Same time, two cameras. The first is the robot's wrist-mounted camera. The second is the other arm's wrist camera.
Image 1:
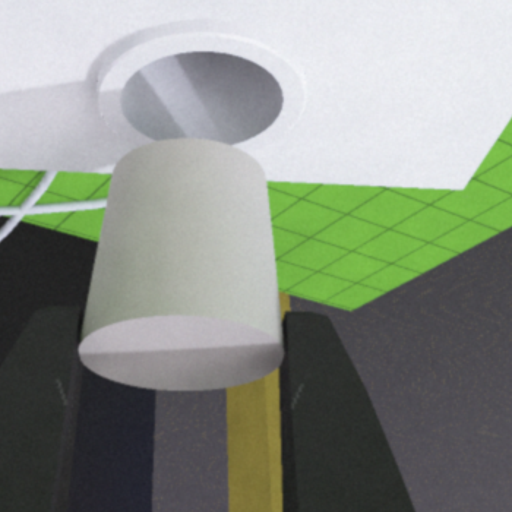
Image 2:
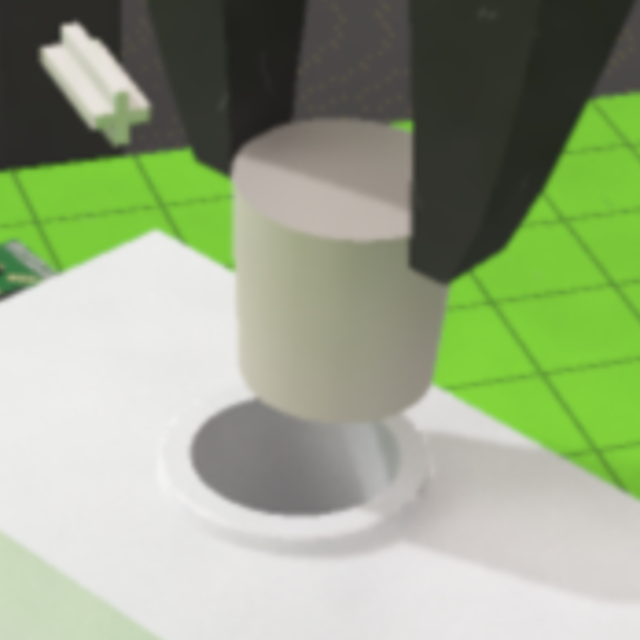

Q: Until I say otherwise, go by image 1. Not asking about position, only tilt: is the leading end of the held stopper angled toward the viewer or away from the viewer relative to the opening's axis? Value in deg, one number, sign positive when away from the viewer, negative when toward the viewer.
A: 0
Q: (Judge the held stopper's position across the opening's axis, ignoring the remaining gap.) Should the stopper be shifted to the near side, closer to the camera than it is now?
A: Yes
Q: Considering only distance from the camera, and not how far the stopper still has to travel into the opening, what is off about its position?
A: It is too far from the camera
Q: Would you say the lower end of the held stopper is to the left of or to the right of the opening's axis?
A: left
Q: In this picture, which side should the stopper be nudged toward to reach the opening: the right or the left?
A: It should be nudged toward the right.
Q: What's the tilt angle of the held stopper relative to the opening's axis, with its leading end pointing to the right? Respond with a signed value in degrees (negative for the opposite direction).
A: 2
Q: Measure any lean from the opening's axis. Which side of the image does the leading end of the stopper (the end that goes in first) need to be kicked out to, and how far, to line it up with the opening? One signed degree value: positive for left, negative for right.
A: 2°
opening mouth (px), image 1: [202, 103]
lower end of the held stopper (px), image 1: [189, 181]
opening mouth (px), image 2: [295, 453]
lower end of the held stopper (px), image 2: [336, 366]
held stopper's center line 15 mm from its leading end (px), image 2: [344, 259]
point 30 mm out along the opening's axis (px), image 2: [303, 239]
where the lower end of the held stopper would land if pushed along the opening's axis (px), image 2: [332, 443]
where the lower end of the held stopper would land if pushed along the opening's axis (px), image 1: [189, 120]
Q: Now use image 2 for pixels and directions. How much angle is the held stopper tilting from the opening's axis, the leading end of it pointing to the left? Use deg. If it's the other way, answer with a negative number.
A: 1
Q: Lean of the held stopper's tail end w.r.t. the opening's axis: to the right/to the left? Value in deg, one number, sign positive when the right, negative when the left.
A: 1
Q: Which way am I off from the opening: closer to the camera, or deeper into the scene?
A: Deeper into the scene.
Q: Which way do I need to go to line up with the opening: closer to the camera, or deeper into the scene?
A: Closer to the camera.
